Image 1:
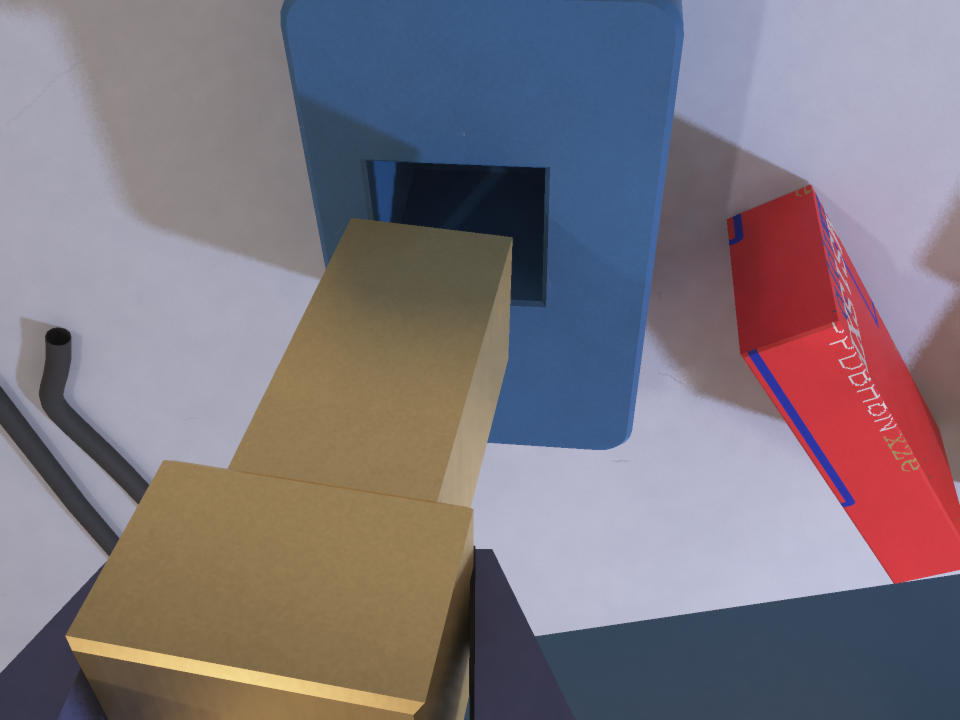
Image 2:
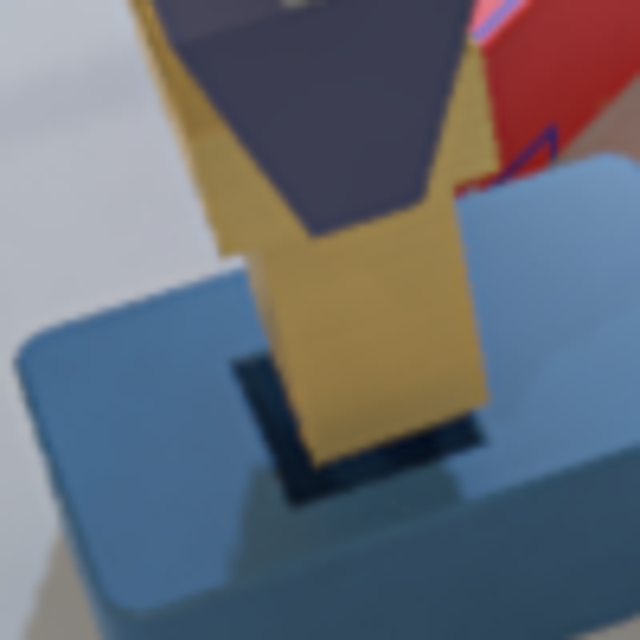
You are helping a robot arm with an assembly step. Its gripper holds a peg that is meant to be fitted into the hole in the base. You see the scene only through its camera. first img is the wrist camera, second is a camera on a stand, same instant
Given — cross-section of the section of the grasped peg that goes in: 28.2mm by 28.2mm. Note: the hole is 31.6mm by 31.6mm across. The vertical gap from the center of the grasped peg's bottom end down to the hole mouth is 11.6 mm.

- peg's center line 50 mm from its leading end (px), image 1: (355, 508)
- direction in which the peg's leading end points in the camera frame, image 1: [0.19, -0.68, 0.71]
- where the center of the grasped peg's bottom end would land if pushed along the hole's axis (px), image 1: (441, 249)
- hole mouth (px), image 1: (458, 237)
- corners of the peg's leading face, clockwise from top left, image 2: (261, 324), (431, 267), (490, 403), (315, 463)
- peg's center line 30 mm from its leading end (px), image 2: (348, 248)
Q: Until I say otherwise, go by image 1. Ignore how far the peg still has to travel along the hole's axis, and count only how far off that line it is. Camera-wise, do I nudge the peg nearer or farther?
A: nearer
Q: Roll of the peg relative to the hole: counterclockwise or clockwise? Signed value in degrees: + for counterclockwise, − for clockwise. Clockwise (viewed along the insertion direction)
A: -1
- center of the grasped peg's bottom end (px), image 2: (374, 363)
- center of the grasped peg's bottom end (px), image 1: (433, 291)
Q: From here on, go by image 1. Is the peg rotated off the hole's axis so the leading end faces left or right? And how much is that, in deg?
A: right, 5°
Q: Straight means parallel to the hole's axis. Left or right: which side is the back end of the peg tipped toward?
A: Left
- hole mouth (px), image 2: (357, 402)
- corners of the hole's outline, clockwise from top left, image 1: (365, 163), (545, 170), (541, 304), (382, 295)
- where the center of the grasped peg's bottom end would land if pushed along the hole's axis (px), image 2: (382, 411)
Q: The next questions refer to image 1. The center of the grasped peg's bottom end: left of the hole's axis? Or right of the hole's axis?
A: left
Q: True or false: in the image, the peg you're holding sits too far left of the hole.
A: True
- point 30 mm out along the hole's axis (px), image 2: (336, 276)
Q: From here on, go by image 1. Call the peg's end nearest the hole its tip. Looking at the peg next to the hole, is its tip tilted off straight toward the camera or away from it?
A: Its tip is tilted off away from the camera.
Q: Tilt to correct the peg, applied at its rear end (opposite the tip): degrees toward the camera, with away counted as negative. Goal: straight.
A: -2°
